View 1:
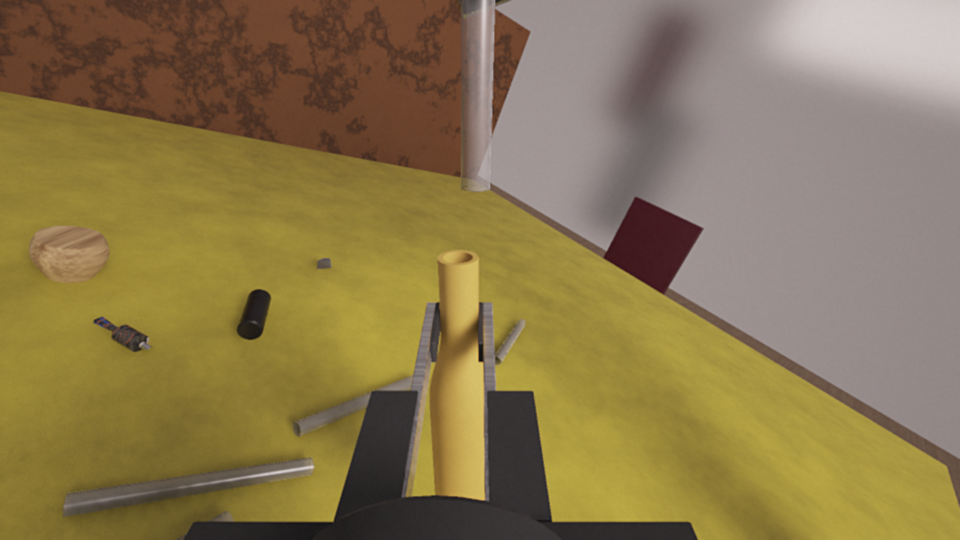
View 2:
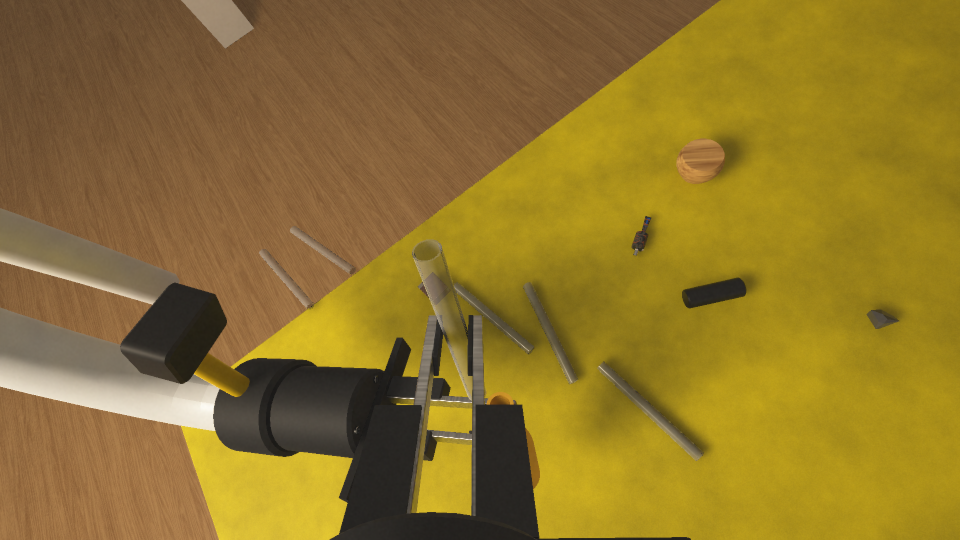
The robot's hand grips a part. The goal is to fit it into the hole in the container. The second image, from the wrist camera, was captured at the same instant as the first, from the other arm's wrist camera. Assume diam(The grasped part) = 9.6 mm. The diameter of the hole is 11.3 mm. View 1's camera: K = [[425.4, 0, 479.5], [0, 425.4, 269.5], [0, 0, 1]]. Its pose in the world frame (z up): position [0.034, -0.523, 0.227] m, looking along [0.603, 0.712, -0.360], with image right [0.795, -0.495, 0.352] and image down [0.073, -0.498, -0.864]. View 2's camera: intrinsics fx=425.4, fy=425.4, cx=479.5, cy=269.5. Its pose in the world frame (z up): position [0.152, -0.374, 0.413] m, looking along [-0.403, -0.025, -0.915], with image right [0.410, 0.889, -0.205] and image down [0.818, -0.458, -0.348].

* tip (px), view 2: (476, 392)
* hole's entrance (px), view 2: (499, 404)
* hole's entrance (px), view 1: (457, 257)
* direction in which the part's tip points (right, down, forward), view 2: [0.14, 0.64, 0.75]
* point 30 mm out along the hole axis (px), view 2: (491, 379)
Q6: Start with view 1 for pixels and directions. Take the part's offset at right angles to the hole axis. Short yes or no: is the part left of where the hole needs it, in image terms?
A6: No
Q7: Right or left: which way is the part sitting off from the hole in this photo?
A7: right
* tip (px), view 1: (475, 188)
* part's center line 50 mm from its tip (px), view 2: (458, 340)
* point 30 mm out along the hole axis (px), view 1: (456, 176)
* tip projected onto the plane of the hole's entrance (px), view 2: (485, 415)
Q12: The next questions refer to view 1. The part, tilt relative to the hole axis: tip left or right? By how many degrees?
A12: left, 1°
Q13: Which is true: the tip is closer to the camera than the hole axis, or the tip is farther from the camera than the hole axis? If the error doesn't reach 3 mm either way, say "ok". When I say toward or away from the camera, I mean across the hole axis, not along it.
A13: closer
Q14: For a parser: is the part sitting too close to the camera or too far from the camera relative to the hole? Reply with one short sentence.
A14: It is too close to the camera.
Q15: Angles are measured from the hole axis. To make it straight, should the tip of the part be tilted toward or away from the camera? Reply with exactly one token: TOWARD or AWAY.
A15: AWAY
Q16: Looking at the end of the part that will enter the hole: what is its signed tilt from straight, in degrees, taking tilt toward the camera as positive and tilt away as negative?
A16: 2°
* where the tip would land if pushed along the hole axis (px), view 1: (475, 264)
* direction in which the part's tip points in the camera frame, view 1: [-0.02, 0.93, 0.38]
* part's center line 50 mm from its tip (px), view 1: (477, 13)
